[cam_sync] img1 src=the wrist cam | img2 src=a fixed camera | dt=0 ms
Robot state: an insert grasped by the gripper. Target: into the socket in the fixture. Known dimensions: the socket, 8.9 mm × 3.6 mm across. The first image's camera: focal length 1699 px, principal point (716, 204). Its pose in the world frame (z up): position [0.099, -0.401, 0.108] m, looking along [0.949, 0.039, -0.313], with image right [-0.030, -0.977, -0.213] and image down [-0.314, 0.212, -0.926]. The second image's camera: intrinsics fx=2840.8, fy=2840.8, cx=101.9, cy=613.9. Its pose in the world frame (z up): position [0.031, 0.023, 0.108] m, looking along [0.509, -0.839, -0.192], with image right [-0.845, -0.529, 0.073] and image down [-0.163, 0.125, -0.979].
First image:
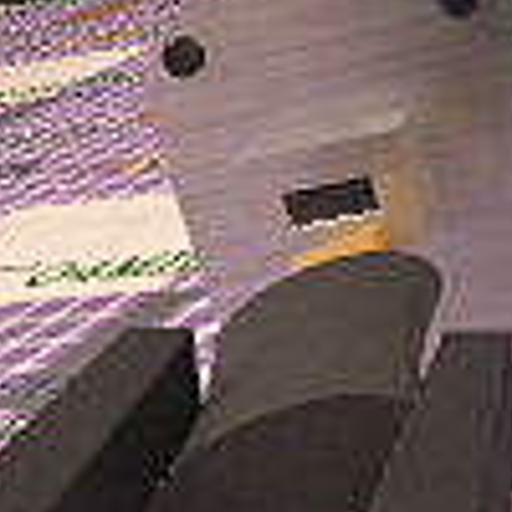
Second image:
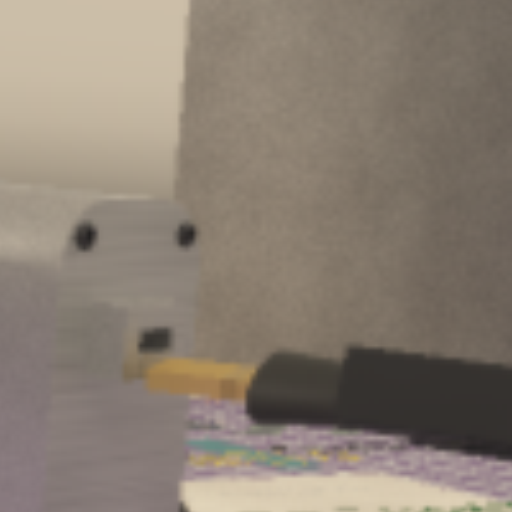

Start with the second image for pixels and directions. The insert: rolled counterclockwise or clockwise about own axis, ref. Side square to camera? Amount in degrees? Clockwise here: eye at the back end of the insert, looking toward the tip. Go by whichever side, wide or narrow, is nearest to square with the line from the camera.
Hard to tell from this view: somewhere between 16 deg clockwise and 24 deg counterclockwise. A closer look or another angle would help.
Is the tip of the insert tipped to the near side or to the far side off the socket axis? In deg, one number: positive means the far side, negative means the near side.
-9
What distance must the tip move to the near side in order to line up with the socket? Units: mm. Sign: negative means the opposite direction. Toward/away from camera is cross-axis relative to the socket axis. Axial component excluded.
1
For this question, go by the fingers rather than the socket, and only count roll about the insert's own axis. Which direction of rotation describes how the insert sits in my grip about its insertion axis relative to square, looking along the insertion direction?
Counterclockwise
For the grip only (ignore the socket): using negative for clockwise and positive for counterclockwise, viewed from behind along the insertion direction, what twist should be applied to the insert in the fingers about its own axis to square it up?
-22°
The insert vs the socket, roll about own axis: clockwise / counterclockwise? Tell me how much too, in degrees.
Counterclockwise, 10 deg
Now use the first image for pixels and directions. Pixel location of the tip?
(344, 252)
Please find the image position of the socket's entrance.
(330, 202)
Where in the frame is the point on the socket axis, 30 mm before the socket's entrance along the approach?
(243, 323)
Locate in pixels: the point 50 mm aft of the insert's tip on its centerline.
(290, 475)
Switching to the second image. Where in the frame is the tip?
(158, 373)
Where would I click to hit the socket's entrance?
(155, 341)
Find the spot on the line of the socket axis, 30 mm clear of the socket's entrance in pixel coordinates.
(321, 364)
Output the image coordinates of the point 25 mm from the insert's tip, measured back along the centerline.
(306, 391)
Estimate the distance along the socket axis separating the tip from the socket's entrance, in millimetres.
1 mm
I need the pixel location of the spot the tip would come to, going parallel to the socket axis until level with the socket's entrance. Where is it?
(153, 372)
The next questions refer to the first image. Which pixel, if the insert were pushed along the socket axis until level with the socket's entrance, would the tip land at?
(346, 249)
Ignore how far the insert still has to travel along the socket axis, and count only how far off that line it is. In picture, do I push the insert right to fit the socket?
No
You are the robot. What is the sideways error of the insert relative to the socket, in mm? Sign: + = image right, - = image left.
+1 mm
